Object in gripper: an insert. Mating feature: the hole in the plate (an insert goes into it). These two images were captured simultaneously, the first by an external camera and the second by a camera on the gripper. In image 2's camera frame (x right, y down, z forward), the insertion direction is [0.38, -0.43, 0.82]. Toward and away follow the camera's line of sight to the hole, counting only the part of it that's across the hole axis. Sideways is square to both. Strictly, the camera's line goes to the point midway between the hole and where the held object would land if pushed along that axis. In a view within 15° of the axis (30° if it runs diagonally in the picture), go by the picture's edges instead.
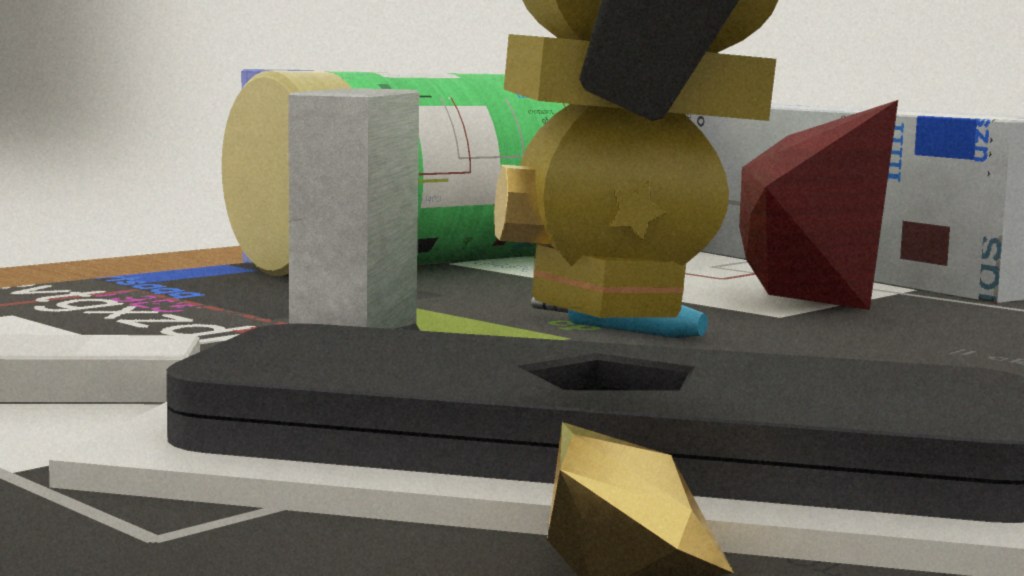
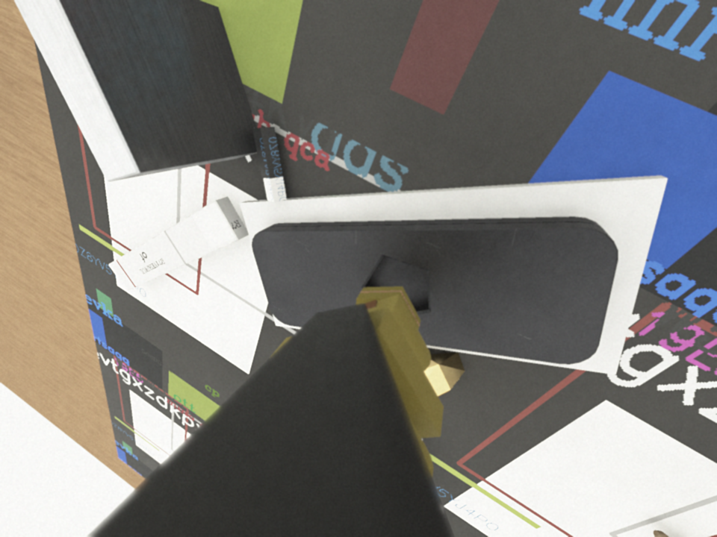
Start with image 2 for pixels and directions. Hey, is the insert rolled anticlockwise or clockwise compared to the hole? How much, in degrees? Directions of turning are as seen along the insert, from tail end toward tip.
22° anticlockwise

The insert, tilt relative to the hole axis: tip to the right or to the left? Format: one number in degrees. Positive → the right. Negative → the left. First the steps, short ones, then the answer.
Tip at (387, 309)
10 mm back along its center line: (381, 324)
If it were straight, that would be at (379, 324)
The difference has a component of 1.7 px to the right
At about 2.77 px/mm, that's 1.7 / 2.77 = 0.6 mm
Its tail end leans asin(0.6 / 10) = 3° that way, so its tip points to the left
Final answer: -3

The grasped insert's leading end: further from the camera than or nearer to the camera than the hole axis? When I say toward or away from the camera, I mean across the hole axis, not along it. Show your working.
Image 2: tip at (387, 309), hole at (397, 289)
Image 1: tip at (607, 304), hole at (611, 372)
Let g be the gap along the axis, d the offset away from image 2's camera, and s the offset to the right in image 2
s ≈ 0.6 mm
In image 2 it looks 8.7 mm out along the axis: 0.56 g + 0.83 d = 8.7
In image 1 it looks 11.4 mm out along the axis: 0.98 g - 0.16 d - 0.13 s = 11.4
Solving: g = 12.1 mm, d = 2.3 mm
Final answer: Further

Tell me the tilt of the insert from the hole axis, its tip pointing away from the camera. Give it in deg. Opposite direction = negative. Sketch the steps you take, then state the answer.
Tip at (387, 309)
10 mm back along its center line: (381, 324)
If it were straight, that would be at (379, 324)
The difference has a component of 0.7 px nearer to the camera
At about 2.09 px/mm, that's 0.7 / 2.09 = 0.3 mm
Its tail end leans asin(0.3 / 10) = 2° that way, so its tip points further from the camera
Final answer: 2

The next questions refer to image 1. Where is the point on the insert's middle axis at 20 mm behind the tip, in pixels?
(619, 187)

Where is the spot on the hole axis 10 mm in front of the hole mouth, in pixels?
(613, 315)

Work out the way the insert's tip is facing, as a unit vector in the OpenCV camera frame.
[-0.09, 0.98, 0.17]

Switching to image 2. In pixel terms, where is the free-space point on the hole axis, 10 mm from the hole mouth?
(390, 301)

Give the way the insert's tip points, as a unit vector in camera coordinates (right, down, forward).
[0.32, -0.43, 0.85]

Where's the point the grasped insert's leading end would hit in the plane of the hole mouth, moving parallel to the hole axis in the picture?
(396, 294)

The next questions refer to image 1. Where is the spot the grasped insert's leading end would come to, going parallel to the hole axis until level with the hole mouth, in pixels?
(605, 375)
